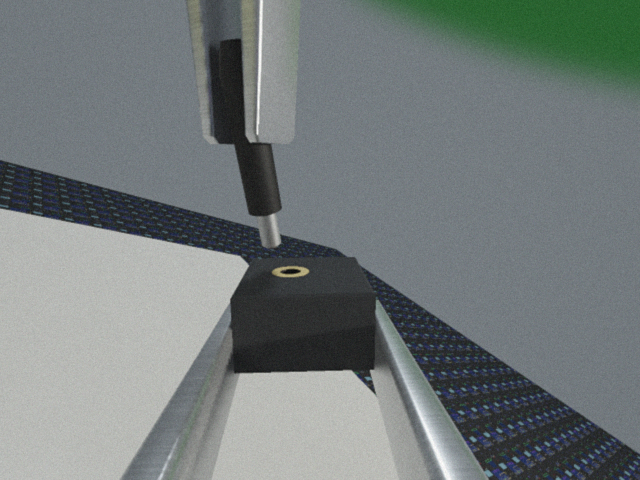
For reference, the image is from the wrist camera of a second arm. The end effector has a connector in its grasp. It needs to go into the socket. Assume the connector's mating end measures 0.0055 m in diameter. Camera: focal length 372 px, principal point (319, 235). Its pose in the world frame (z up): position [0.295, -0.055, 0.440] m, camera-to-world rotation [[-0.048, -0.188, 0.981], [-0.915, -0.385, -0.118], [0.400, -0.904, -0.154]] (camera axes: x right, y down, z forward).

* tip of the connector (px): (272, 245)
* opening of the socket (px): (290, 271)
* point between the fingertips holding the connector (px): (250, 144)
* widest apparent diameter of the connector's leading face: 13 px
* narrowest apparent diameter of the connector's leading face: 6 px
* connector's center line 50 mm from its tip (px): (235, 52)
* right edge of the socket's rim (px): (300, 271)
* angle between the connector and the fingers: 15.1°
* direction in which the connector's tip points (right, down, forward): [0.12, 0.90, 0.42]
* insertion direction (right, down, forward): [0.01, 0.98, 0.19]
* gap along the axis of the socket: 6.8 mm
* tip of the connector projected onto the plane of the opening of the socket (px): (272, 268)
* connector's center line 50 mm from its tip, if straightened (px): (265, 58)

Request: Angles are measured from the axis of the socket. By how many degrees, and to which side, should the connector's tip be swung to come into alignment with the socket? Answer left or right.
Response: 7.5 degrees, left

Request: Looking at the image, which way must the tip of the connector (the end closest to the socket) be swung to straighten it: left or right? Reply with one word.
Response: left

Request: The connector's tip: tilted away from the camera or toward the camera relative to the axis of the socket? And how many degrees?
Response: away, 13.2°

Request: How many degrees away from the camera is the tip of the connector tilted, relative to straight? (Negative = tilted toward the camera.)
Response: 13.2°

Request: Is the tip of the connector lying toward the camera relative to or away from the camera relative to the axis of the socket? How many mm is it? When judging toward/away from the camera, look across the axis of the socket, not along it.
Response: away, 3.9 mm

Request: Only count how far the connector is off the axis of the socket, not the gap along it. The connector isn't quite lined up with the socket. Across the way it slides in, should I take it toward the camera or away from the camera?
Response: toward

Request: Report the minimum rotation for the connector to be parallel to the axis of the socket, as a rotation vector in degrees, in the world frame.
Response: [7, 12, -6]

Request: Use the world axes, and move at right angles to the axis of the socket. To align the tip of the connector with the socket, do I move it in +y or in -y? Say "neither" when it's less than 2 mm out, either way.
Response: -y

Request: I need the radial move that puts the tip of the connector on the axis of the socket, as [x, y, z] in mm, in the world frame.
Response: [-3.6, -4.8, 2.1]

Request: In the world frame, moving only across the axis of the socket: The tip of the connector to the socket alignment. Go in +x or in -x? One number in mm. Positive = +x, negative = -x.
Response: -3.6
